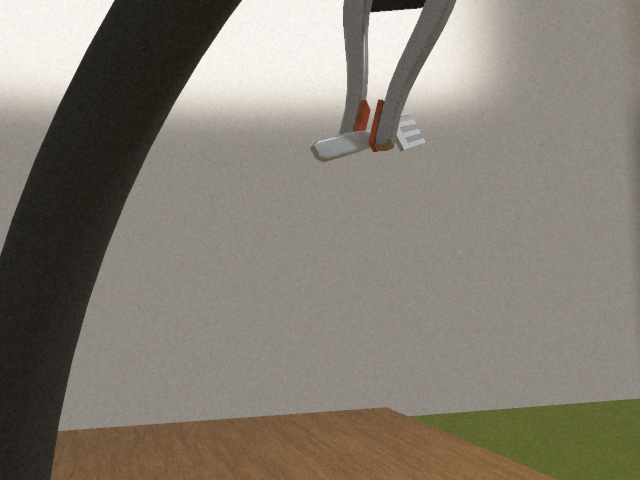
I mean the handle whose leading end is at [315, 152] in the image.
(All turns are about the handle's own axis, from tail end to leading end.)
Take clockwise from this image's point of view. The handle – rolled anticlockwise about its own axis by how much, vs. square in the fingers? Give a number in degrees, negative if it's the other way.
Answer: 27.8
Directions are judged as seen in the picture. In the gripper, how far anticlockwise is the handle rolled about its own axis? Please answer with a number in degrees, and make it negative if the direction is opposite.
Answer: 27.8
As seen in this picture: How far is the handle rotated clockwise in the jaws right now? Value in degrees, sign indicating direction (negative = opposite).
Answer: -27.8
